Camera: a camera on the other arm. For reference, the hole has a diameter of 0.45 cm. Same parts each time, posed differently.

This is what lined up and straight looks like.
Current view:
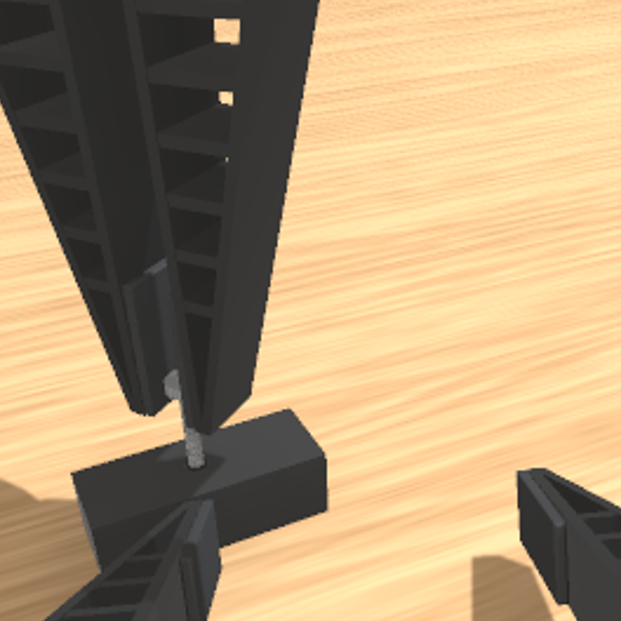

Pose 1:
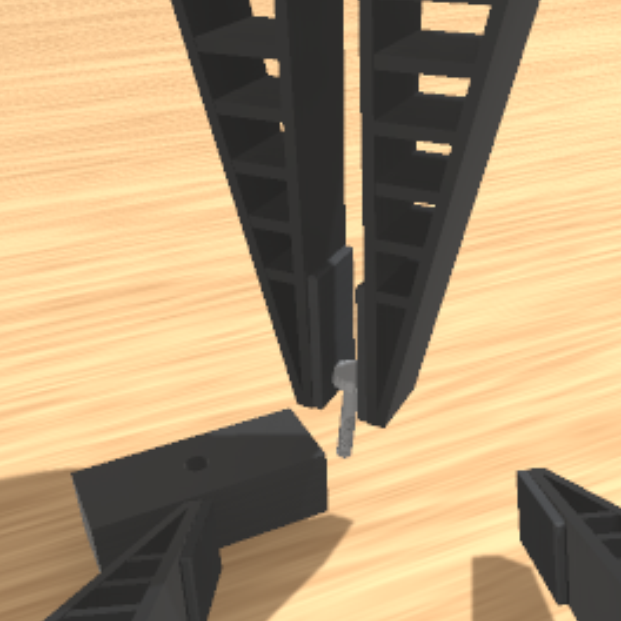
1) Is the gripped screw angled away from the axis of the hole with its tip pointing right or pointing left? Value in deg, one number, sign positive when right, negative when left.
-6.0

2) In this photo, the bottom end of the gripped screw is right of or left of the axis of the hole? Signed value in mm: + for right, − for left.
28

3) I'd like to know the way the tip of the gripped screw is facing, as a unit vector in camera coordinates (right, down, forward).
[-0.08, 0.81, 0.58]
